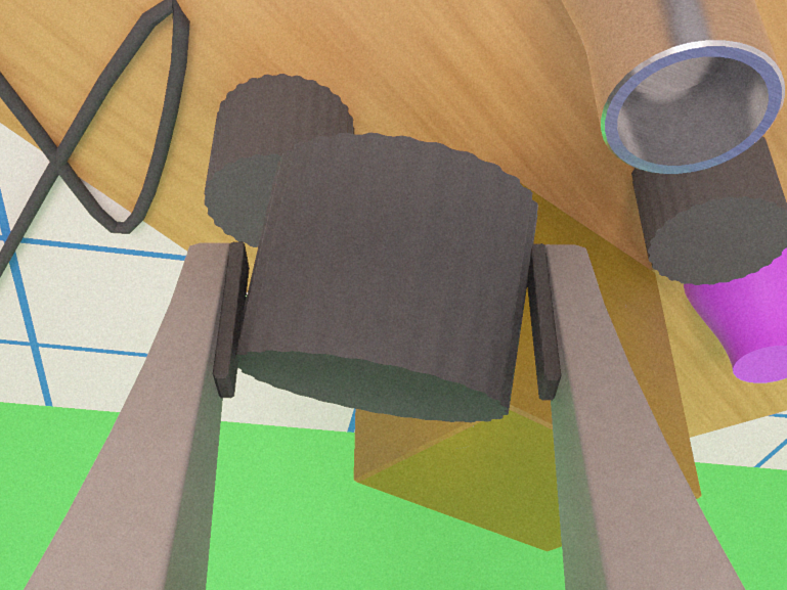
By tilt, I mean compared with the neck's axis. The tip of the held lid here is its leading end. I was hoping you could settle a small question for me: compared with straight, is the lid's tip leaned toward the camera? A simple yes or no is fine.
Yes
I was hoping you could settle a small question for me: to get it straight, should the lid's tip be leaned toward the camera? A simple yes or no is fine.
No
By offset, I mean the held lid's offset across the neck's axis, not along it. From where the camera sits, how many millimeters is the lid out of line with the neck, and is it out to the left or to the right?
30.7 mm, to the left
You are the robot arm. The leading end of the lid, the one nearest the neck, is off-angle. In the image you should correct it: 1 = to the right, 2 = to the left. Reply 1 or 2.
2
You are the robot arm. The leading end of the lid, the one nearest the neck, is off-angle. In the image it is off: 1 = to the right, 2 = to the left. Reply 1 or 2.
1
